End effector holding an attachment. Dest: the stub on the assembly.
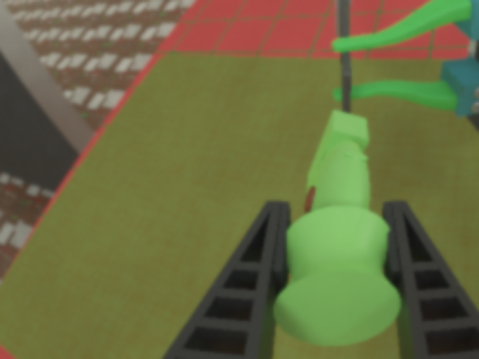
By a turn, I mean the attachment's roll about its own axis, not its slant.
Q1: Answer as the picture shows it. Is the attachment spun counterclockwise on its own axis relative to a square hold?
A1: no
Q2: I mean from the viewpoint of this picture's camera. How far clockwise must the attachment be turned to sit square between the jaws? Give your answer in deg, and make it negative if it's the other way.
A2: -18
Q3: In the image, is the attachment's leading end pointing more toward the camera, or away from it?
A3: away
